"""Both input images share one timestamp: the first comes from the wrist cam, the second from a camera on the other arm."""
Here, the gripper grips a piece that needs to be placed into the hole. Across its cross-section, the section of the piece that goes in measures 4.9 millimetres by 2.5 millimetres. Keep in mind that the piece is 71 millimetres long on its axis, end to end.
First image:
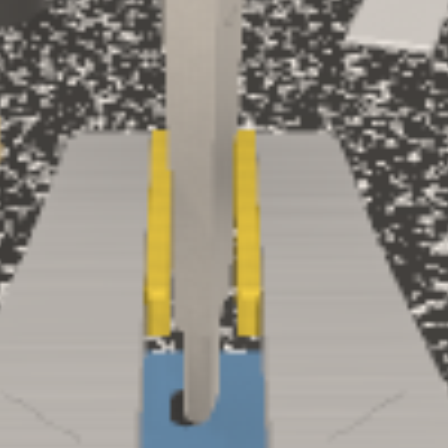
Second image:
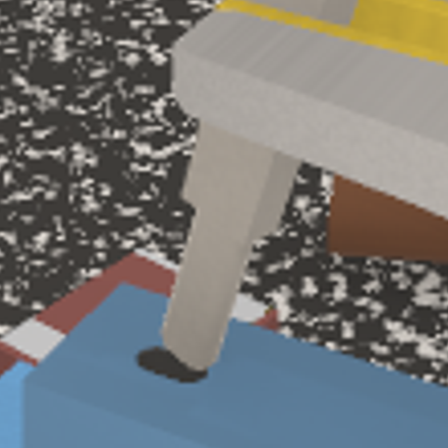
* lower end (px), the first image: [201, 406]
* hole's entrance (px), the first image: [187, 407]
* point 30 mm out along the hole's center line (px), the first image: [185, 121]
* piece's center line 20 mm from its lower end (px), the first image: [202, 251]
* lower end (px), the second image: [187, 352]
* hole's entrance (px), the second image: [172, 364]
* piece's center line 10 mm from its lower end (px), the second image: [218, 248]
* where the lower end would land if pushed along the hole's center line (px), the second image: [186, 358]
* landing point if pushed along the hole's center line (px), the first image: [201, 411]
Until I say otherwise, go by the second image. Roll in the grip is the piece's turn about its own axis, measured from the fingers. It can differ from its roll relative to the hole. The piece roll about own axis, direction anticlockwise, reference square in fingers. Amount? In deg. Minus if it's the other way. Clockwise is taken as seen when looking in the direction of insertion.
-17
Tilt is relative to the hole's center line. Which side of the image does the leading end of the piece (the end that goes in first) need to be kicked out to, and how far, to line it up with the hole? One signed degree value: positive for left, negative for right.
-11°
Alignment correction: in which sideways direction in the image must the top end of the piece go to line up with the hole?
Left
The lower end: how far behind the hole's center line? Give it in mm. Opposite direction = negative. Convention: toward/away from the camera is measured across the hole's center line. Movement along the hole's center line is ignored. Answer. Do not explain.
0.9
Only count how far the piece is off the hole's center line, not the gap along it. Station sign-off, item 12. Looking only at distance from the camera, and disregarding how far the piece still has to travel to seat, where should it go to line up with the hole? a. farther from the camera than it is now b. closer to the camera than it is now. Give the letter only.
b
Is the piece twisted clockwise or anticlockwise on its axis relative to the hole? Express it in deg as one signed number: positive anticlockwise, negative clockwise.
-17
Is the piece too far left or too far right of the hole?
right
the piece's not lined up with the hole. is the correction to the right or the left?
to the left
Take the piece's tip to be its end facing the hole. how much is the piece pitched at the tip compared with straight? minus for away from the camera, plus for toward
-5°
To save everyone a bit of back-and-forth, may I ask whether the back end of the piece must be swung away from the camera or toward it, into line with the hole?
Away
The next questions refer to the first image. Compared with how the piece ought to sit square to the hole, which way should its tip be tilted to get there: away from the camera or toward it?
Toward it
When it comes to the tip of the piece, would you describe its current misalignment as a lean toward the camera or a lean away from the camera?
Away
